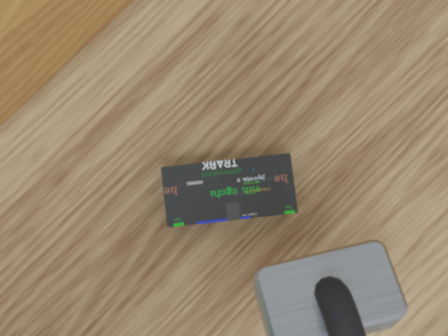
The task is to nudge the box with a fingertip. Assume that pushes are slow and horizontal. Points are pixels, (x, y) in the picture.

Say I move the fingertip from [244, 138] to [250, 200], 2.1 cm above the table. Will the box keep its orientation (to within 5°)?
No
